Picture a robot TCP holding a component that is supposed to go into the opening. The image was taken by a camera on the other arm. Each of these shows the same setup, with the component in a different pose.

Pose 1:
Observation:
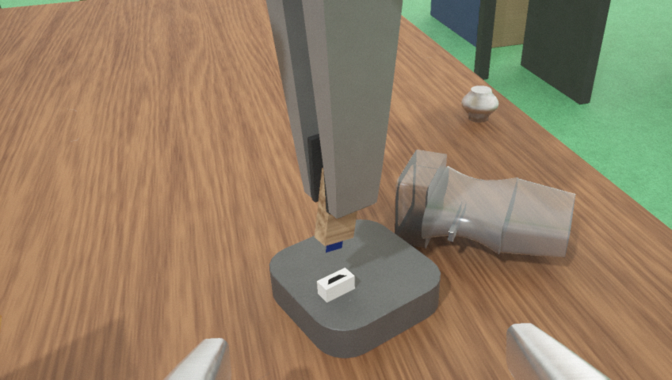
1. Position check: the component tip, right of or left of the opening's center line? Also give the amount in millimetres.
0.6 mm left
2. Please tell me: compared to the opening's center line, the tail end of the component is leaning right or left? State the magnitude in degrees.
9° right
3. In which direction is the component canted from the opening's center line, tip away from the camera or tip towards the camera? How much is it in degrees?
5° towards
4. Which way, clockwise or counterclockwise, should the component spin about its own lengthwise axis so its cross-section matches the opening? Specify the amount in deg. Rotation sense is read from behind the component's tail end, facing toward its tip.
1° clockwise

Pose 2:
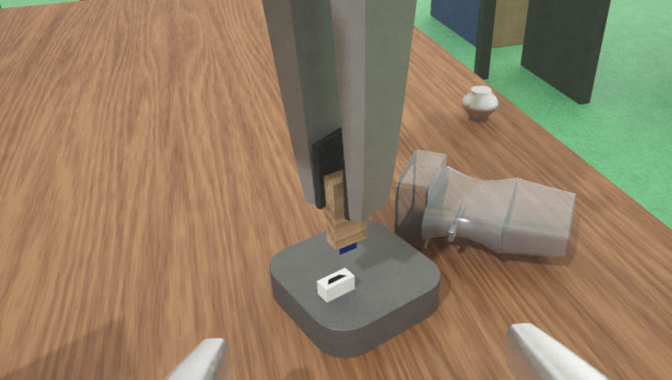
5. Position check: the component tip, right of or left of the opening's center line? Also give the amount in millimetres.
4.4 mm right
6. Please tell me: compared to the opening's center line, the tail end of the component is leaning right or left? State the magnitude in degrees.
0°
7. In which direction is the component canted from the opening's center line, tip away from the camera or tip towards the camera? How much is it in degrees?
2° away
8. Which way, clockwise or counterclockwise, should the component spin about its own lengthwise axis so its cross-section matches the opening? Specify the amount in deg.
4° counterclockwise

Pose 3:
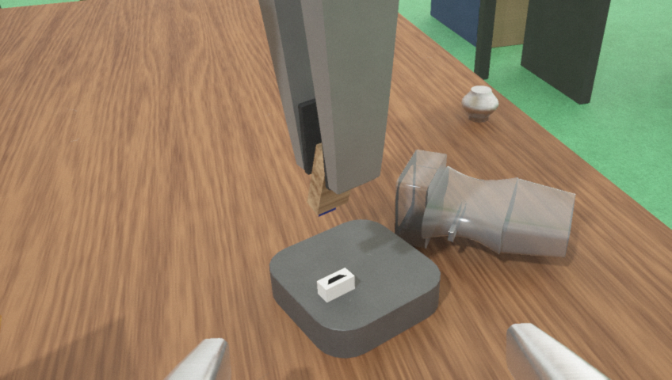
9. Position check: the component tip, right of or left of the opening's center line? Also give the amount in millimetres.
2.2 mm left
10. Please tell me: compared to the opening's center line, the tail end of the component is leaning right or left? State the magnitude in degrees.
10° right
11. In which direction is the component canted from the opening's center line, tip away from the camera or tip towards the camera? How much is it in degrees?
16° away
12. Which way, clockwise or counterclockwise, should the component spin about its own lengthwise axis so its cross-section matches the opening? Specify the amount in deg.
0°

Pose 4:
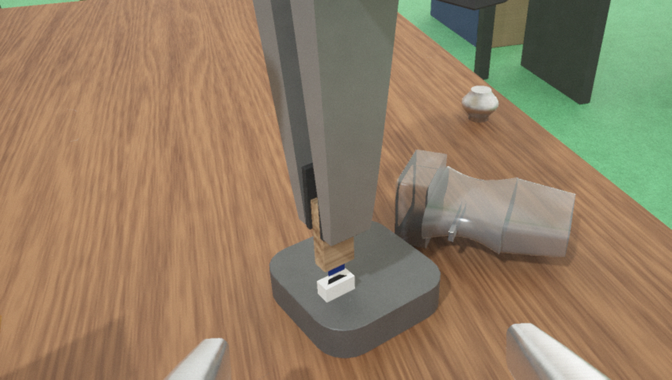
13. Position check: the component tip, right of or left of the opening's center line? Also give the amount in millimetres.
0.0 mm
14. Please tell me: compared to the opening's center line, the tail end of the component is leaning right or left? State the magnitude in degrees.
0°
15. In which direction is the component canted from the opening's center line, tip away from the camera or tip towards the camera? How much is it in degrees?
0°
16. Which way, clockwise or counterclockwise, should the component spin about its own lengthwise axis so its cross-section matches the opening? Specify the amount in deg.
0°

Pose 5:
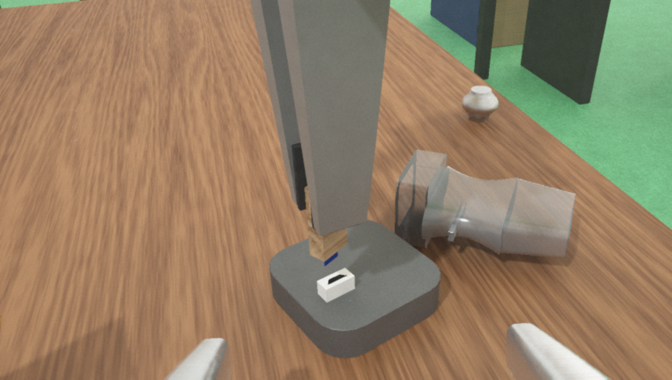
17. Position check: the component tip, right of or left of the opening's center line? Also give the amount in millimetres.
1.8 mm left
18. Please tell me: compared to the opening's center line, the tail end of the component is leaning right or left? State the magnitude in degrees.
0°
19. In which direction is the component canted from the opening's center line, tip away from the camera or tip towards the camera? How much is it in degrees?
0°
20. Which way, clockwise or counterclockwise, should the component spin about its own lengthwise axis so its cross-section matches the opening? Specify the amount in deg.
16° clockwise

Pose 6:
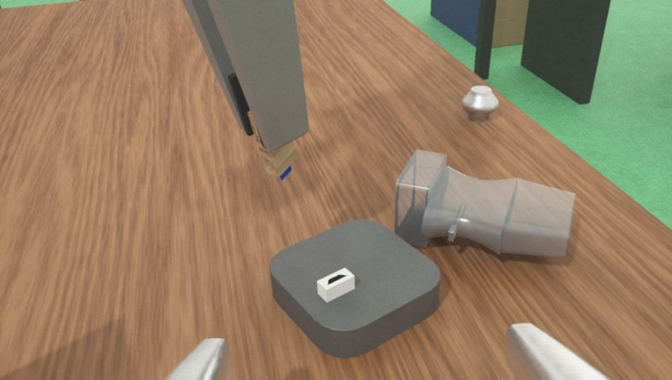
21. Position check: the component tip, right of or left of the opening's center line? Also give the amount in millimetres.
15.5 mm left
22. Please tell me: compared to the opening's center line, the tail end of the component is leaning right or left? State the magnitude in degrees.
8° left
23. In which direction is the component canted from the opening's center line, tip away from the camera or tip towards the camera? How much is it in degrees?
7° away
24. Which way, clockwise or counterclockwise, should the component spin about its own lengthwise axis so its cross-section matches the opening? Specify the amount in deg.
24° clockwise
